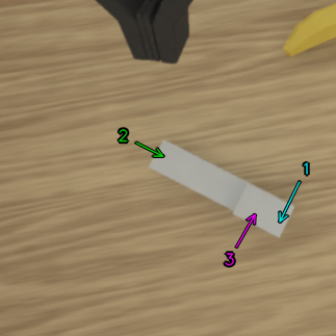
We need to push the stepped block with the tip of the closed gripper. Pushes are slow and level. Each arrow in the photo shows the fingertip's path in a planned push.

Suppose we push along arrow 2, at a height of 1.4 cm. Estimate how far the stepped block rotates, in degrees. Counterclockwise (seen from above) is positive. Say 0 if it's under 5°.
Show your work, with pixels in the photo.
The push goes from [136, 142] to [162, 156].
In the photo, it goes mostly right.
The center of mass is at [233, 192].
The push's line passes through the center of mass.
Pushing right, through the center of mass, slides it with almost no turn.
Answer: 0
